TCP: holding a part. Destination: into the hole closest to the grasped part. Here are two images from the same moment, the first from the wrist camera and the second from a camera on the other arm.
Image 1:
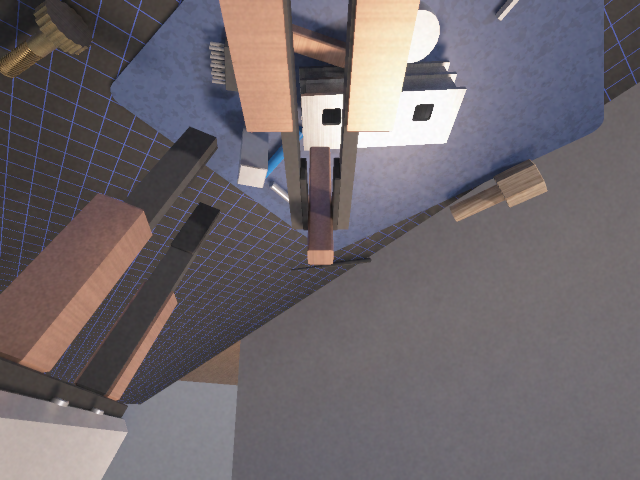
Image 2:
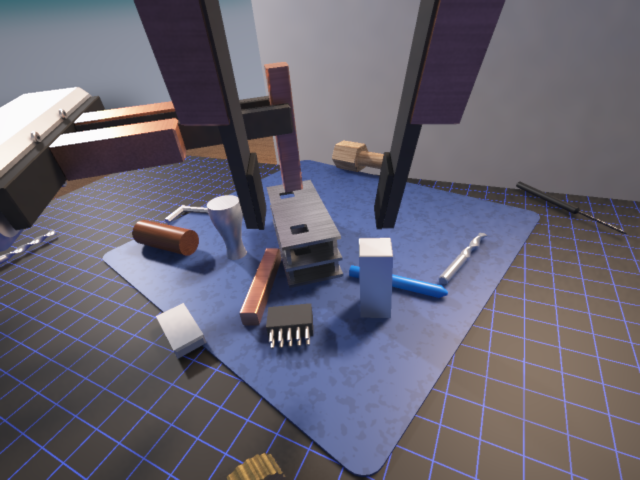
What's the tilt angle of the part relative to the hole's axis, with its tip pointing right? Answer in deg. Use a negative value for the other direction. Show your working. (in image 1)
Tip at (319, 154)
50 mm back along its center line: (320, 225)
If it were straight, that would be at (328, 225)
The difference has a component of 7.7 px left
At about 2.14 px/mm, that's 7.7 / 2.14 = 3.6 mm
Its back end leans asin(3.6 / 50) = 4° that way, so its tip points right
So: +4
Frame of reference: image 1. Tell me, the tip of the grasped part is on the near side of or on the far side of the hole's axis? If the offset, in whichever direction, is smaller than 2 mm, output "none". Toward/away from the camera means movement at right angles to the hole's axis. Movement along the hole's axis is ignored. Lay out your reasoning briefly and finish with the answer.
Image 1: tip at (319, 154), hole at (331, 117)
Image 2: tip at (292, 186), hole at (299, 229)
Let g be the gap along the axis, d the offset away from image 1's camera, and s the offset to the right in image 1
s ≈ -10.0 mm
In image 1 it looks 18.1 mm out along the axis: 0.56 g + 0.83 d + 0.03 s = 18.1
In image 2 it looks 26.3 mm out along the axis: 0.86 g + 0.12 d + 0.5 s = 26.3
Solving: g = 36.8 mm, d = -2.6 mm
So: Near side
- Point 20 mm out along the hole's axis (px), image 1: (335, 137)
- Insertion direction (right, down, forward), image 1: [-0.08, -0.81, 0.58]
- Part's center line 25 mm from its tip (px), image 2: (287, 147)
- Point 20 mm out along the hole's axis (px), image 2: (295, 203)
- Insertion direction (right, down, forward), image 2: [0.08, 0.83, 0.54]
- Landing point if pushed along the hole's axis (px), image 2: (299, 237)
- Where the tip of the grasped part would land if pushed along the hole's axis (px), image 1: (315, 115)
